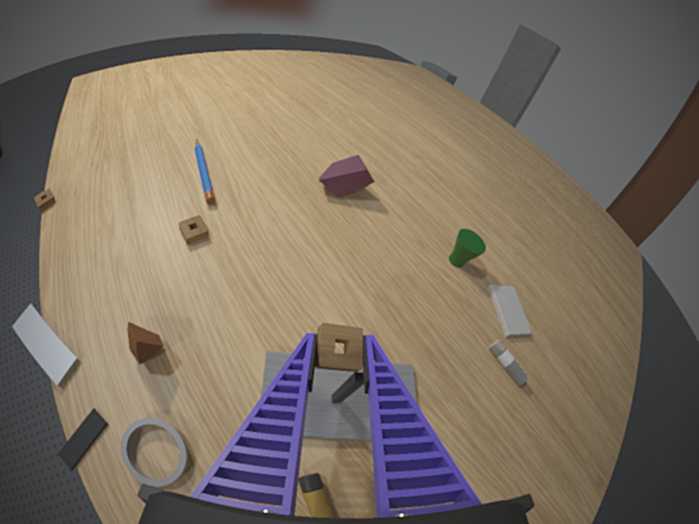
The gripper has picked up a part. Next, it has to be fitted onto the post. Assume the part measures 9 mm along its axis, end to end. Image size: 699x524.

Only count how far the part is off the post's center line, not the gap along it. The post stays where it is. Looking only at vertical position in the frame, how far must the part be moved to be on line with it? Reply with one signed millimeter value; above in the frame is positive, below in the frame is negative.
-13 mm
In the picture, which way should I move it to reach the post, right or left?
right
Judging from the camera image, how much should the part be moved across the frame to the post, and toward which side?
14 mm toward the right
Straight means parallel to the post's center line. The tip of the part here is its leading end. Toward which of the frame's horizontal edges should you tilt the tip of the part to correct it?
Toward the bottom edge
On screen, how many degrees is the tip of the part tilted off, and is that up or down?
10°, up
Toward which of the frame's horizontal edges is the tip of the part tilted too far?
Toward the top edge
